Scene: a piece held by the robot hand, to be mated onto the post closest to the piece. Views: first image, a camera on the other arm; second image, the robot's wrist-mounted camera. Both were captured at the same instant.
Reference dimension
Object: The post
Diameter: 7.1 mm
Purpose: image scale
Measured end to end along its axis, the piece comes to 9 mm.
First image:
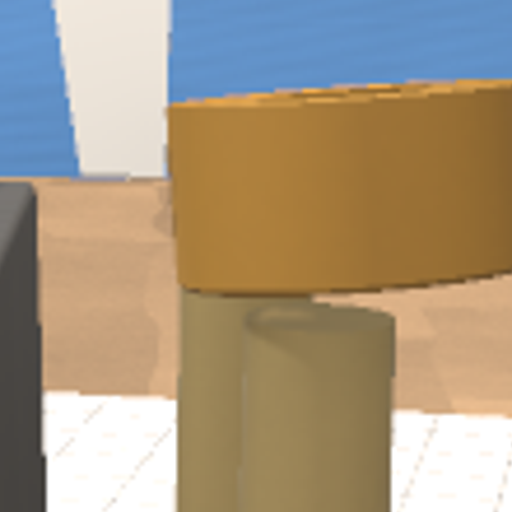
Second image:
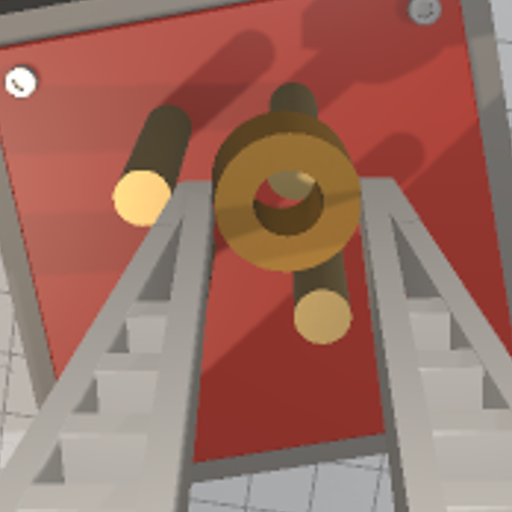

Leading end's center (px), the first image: [357, 275]
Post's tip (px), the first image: [320, 317]
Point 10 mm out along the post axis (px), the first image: [326, 106]
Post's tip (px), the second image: [295, 171]
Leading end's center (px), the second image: [281, 176]
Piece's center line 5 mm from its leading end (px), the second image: [285, 192]
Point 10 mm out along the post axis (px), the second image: [296, 195]
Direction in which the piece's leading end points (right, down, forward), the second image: [-0.06, -0.28, 0.96]
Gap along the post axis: 2.0 mm
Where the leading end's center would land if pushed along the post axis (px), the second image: [281, 172]
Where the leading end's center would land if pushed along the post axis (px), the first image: [356, 318]

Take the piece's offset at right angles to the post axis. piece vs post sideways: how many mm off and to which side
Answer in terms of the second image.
1.7 mm, left

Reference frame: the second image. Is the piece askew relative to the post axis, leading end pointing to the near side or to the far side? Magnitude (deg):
Near side, 5°
